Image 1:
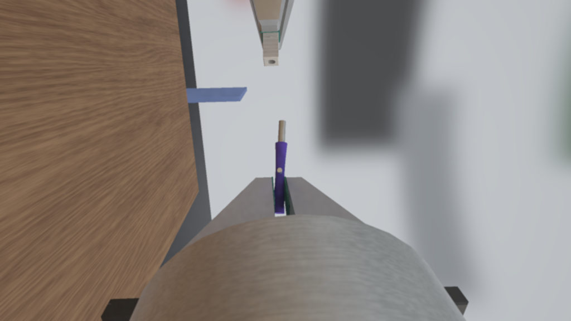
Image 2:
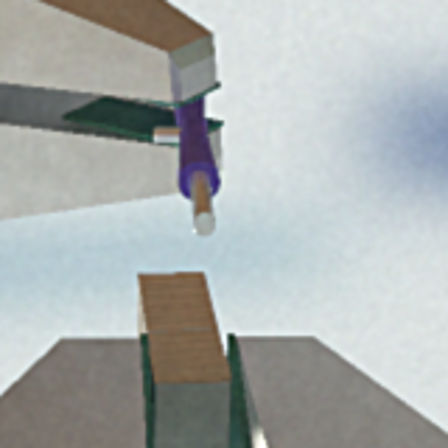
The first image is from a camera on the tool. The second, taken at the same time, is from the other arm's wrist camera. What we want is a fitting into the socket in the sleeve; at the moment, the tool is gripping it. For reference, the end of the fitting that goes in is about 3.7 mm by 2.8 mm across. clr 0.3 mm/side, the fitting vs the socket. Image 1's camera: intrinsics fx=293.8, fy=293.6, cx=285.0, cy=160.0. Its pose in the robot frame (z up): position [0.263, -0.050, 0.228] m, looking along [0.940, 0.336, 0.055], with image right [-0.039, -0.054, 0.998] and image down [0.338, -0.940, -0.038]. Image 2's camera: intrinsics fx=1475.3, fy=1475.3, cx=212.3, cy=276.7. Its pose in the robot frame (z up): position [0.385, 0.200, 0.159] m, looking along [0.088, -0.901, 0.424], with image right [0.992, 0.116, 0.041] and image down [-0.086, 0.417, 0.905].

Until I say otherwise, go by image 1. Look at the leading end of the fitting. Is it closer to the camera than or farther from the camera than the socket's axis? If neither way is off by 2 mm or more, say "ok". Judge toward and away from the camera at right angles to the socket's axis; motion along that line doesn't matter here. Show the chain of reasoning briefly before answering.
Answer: Image 1: tip at (282, 121), socket at (271, 62)
Image 2: tip at (204, 224), socket at (169, 304)
Let g be the gap along the axis, d the offset away from image 1's camera, and s the offset to the right in image 1
s ≈ 5.3 mm
In image 1 it looks 29.7 mm out along the axis: 0.79 g + 0.62 d - 0.01 s = 29.7
In image 2 it looks 6.5 mm across the axis (right is positive): 0.99 d - 0.14 s = 6.5
Solving: g = 31.9 mm, d = 7.3 mm
=> farther
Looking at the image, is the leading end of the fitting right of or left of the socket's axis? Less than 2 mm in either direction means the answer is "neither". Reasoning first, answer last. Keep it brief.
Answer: Tip at (282, 121), socket at (271, 62)
Gap along the axis ≈ 32.0 mm
Pushed straight in, it lands at (281, 70)
Its miss has a component of 9.6 px right
Scale that way ≈ 1.81 px/mm
Offset = 9.6 / 1.81 = 5.3 mm
=> right
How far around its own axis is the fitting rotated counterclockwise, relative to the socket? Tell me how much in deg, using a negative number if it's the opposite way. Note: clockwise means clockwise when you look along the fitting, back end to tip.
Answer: -1
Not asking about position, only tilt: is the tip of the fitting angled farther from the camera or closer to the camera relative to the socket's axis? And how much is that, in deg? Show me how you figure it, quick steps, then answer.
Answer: If it were straight, the fitting would be seen about 63° from end-on
It's seen about 66° from end-on
Its back end leans 66 - 63 = 3° farther from the camera, so its tip points closer to the camera
=> closer, 3 deg
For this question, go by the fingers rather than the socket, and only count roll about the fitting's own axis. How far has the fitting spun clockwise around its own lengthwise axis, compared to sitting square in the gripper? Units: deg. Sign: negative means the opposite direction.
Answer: -5
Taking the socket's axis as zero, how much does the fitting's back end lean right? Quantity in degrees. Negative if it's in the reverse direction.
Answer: -4
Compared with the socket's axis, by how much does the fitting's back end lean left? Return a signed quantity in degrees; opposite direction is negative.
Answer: +4
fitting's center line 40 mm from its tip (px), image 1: (278, 196)
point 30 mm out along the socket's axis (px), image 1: (271, 111)
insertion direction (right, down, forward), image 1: [-0.03, -0.94, 0.34]
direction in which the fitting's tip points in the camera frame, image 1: [0.04, -0.96, 0.29]
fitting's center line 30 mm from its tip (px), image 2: (192, 130)
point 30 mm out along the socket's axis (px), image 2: (148, 197)
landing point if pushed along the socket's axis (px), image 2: (236, 342)
